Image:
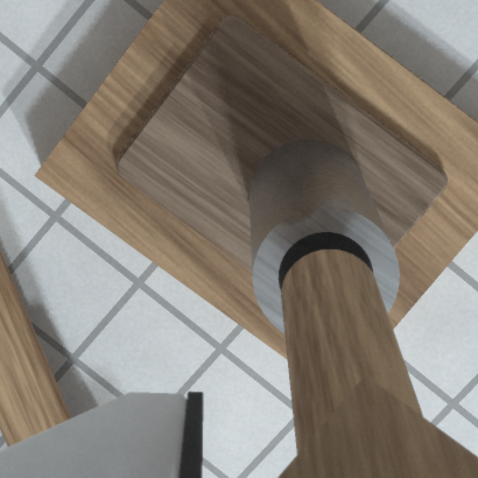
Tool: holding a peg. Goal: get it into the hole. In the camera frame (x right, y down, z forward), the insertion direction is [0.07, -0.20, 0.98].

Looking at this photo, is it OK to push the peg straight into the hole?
Yes. It's lined up and straight, so guide it straight in.
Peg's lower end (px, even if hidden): (328, 290)
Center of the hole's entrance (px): (325, 277)
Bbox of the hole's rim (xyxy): [278, 232, 373, 321]
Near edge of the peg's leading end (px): (321, 258)
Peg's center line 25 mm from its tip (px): (344, 361)
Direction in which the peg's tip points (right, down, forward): [0.07, -0.20, 0.98]
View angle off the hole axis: 20°
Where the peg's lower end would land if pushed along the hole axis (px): (325, 276)
